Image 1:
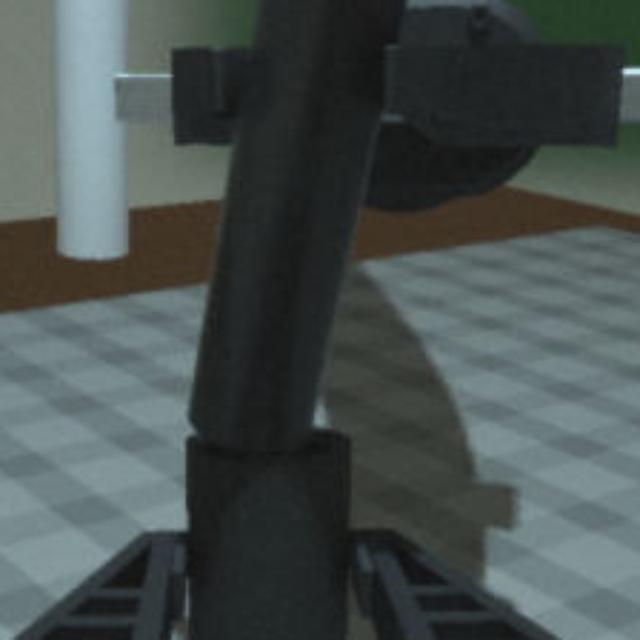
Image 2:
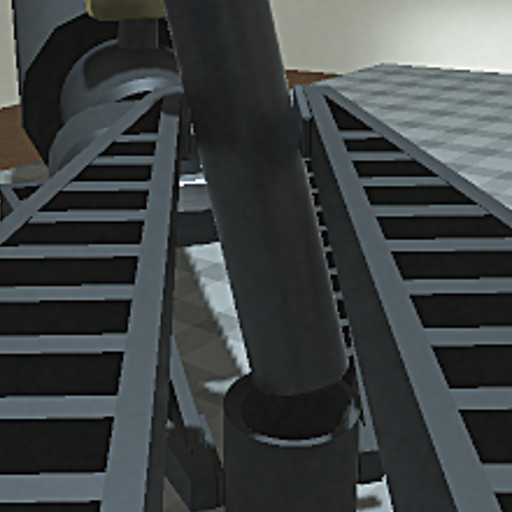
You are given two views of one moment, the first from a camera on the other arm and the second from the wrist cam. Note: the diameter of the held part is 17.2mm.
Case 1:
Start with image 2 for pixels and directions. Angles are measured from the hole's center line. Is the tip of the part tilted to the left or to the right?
The tip is tilted to the right.
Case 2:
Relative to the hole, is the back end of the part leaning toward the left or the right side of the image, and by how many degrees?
Toward the left side, 13 degrees
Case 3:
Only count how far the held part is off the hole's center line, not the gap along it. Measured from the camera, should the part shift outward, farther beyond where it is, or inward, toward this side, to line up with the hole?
Inward
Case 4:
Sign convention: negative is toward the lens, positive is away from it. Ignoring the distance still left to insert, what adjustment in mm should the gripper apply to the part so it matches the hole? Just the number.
-4
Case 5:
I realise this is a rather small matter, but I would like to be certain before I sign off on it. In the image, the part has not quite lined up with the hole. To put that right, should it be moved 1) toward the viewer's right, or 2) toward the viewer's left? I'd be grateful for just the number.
2
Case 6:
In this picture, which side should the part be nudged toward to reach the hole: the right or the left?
It should be nudged toward the left.
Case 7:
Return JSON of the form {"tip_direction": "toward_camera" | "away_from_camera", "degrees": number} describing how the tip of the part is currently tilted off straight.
{"tip_direction": "toward_camera", "degrees": 7}
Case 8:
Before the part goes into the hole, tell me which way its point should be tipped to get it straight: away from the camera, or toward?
Away
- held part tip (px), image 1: (247, 434)
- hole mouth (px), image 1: (268, 441)
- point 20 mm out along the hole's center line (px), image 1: (268, 297)
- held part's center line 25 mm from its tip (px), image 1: (281, 258)
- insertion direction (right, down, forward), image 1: [0.00, 0.95, 0.32]
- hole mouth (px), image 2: (291, 403)
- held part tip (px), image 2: (302, 378)
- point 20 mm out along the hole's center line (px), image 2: (292, 299)
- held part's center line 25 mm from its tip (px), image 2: (271, 244)
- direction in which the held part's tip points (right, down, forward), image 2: [0.22, 0.96, 0.16]
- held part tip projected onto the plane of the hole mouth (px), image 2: (302, 388)
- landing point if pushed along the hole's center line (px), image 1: (247, 448)
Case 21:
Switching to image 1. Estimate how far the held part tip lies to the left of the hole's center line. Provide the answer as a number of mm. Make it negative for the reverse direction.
3
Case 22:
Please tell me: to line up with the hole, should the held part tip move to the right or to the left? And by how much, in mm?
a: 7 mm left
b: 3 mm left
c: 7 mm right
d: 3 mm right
d
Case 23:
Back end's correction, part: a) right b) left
b
